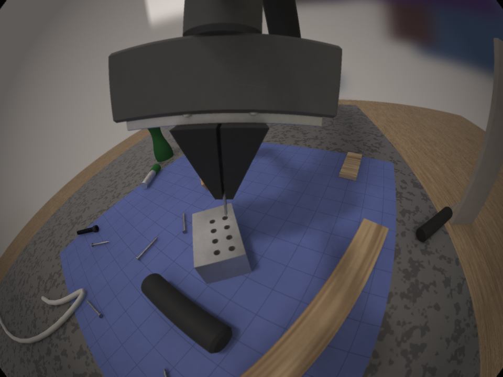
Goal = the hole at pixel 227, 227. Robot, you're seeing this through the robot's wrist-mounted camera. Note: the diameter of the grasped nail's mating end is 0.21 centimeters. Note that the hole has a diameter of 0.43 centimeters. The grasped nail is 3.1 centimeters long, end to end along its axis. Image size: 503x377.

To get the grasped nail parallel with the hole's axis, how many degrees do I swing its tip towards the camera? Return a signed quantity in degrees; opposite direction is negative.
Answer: -2

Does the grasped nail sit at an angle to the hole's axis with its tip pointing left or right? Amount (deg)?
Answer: Left, 12 degrees

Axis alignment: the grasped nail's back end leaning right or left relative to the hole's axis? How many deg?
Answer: Right, 12 degrees

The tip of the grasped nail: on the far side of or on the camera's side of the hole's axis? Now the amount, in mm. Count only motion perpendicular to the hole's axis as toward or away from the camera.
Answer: Far side, 4.9 mm

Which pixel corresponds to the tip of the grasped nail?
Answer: [226, 216]

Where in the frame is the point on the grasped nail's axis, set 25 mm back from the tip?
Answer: [224, 186]

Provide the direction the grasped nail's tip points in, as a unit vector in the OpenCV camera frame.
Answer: [-0.02, 0.87, 0.49]

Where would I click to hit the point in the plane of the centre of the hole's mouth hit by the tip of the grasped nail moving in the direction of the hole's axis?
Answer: [227, 221]

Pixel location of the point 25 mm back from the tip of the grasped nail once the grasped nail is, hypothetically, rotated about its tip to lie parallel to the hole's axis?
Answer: [216, 188]
